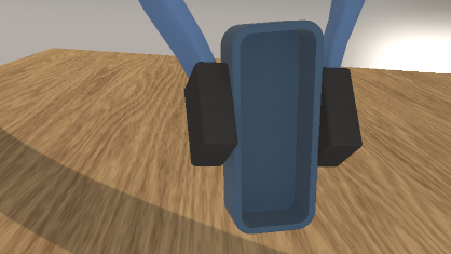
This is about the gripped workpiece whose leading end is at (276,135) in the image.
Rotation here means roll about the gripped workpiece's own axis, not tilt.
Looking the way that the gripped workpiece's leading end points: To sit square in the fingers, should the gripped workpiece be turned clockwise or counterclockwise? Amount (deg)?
7 degrees counterclockwise
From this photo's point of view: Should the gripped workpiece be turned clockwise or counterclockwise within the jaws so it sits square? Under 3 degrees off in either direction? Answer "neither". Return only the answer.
Clockwise
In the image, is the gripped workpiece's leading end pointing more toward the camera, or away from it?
Toward
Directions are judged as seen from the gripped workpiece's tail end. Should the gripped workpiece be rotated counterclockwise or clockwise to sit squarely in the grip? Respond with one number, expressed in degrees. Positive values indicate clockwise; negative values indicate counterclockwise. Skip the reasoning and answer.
-7
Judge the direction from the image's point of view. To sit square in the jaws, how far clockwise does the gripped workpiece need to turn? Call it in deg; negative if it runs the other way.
7
